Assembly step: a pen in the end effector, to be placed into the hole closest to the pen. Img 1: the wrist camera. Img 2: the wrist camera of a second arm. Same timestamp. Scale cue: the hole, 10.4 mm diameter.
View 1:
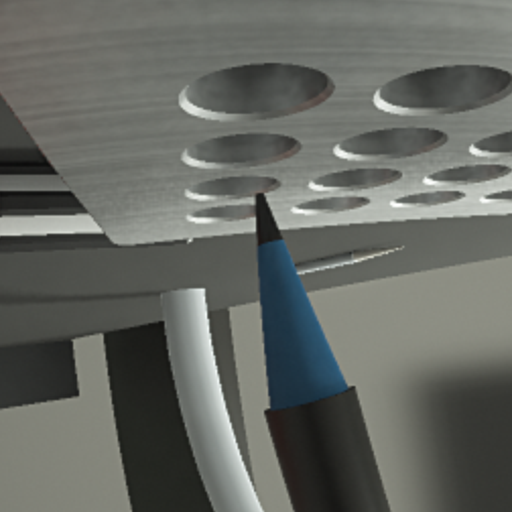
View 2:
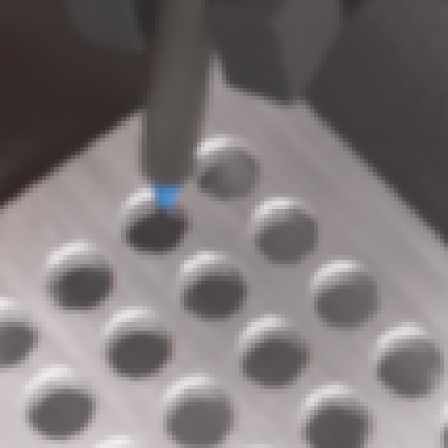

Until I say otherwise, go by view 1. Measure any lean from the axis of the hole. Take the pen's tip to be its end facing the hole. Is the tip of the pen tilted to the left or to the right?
The tip is tilted to the left.
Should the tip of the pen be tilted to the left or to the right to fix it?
The tip should be tilted to the right.
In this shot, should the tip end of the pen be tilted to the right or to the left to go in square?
It should be tilted to the right.
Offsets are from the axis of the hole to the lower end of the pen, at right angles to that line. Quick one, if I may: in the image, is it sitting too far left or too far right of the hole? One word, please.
right
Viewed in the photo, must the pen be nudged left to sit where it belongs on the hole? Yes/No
Yes
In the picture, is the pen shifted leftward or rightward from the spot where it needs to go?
It's shifted rightward.
